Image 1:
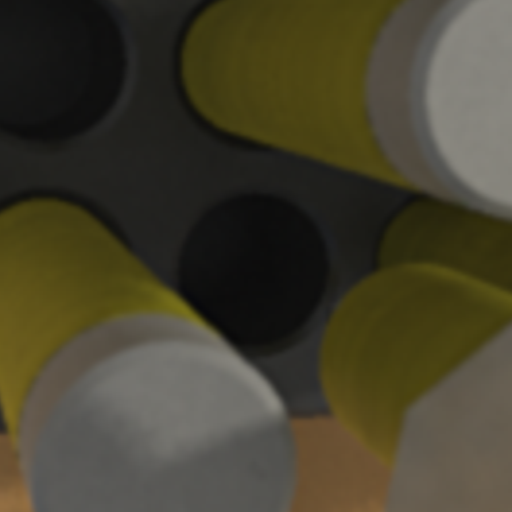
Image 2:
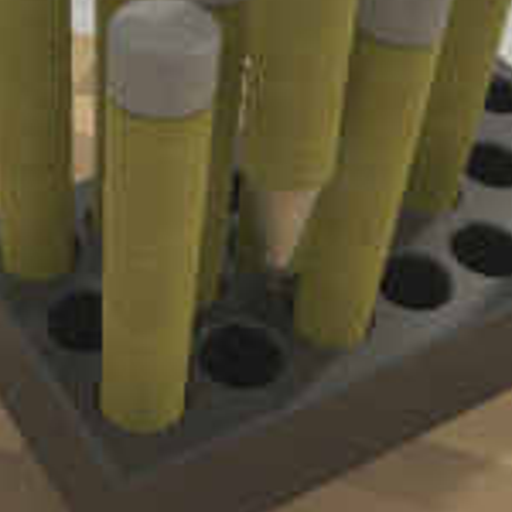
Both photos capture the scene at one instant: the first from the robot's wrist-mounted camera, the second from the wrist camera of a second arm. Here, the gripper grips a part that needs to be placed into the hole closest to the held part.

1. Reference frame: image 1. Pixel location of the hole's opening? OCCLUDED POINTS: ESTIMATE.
x=256, y=271

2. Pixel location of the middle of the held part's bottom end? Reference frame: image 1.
x=332, y=309

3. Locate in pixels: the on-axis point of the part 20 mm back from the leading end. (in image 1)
x=373, y=334

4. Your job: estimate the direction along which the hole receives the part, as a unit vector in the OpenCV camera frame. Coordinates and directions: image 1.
[-0.29, -0.02, 0.96]

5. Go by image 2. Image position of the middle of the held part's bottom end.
x=272, y=288

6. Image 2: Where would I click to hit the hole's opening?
x=240, y=352

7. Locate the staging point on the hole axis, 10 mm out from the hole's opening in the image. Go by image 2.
x=245, y=324

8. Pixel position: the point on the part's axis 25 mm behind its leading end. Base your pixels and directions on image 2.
x=282, y=204

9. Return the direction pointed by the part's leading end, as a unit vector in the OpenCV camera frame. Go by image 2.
[0.03, 0.62, 0.78]

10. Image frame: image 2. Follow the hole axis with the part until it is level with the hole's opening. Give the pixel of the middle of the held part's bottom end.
x=261, y=350

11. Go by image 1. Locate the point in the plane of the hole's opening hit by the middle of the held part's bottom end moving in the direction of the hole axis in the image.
x=291, y=283

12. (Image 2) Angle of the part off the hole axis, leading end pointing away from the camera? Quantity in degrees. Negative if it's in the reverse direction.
0

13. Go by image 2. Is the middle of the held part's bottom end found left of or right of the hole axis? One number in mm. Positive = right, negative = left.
4.7

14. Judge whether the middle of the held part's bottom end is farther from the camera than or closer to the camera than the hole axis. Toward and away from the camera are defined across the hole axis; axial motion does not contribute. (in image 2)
Farther
